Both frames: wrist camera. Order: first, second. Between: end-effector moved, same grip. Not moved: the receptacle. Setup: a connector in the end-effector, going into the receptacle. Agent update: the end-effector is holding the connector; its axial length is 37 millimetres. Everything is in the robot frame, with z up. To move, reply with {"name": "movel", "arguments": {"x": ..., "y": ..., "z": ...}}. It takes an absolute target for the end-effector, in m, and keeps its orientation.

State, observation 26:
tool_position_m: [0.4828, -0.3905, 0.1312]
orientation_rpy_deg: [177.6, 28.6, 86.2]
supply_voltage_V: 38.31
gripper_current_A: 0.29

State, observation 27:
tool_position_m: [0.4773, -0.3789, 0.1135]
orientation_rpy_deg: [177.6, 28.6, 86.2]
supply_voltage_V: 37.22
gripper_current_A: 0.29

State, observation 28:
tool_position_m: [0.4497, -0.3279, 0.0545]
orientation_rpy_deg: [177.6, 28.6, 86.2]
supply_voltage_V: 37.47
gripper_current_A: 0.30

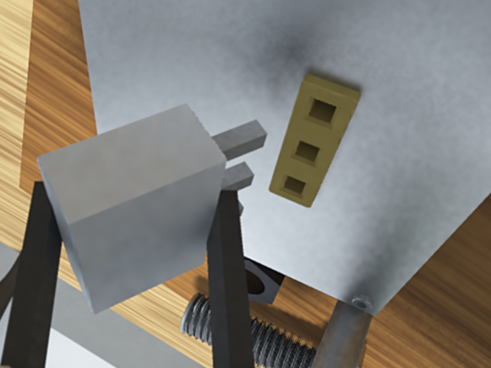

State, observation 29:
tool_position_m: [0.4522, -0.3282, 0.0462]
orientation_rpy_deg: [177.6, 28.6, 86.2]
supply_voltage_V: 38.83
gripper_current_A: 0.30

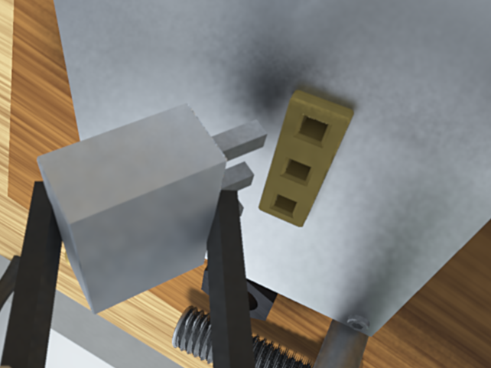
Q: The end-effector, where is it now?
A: [0.4522, -0.3282, 0.0462]
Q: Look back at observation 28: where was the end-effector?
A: [0.4497, -0.3279, 0.0545]
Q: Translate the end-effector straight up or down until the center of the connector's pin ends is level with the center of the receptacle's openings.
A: {"name": "movel", "arguments": {"x": 0.4522, "y": -0.3282, "z": 0.0382}}
